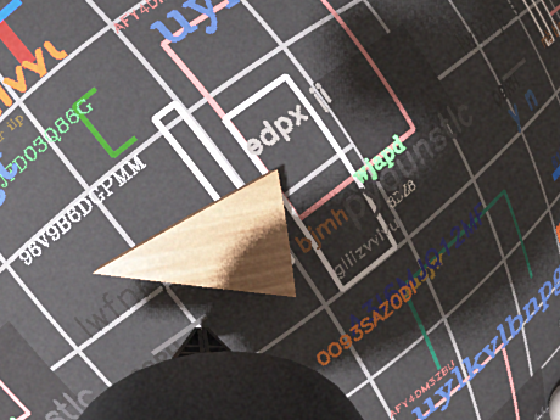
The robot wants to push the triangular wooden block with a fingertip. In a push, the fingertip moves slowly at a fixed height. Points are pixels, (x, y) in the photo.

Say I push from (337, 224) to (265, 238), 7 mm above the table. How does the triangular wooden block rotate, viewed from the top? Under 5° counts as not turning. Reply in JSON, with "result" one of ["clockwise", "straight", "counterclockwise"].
{"result": "straight"}
